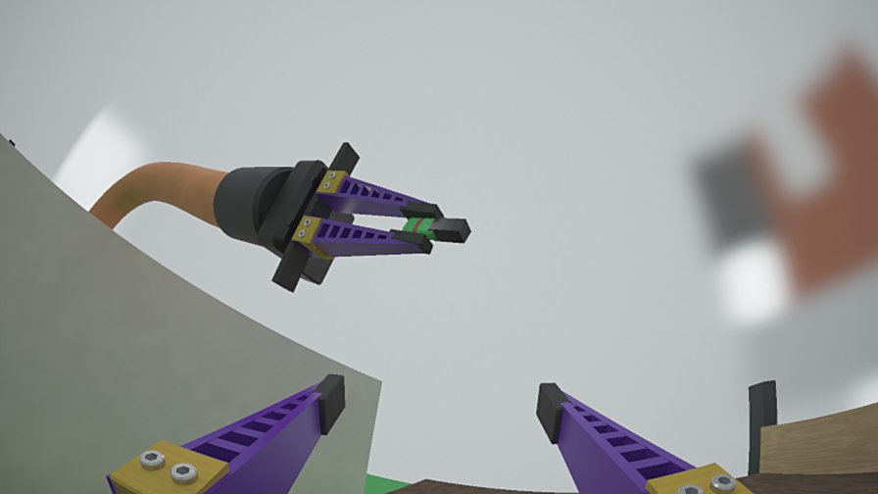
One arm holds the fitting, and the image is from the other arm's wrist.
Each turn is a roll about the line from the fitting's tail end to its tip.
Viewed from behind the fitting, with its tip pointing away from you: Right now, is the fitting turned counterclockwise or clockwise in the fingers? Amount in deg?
16 degrees counterclockwise
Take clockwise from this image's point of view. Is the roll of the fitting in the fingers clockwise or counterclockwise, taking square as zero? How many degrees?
16 degrees clockwise
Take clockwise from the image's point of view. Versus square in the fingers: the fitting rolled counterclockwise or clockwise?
clockwise
